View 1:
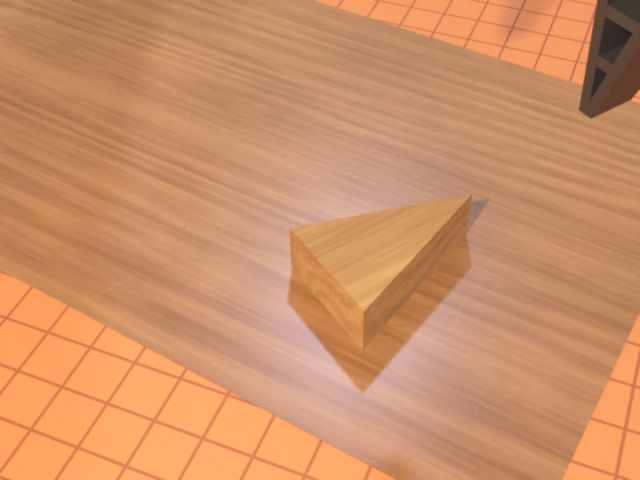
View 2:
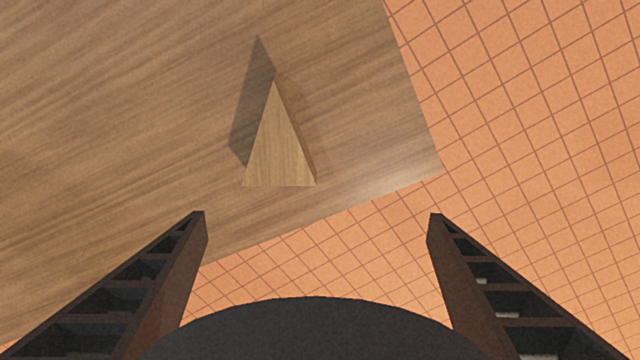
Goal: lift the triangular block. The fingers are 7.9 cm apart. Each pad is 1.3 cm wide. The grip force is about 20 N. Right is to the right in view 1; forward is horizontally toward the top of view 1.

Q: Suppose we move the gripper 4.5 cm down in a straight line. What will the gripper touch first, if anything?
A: Nothing
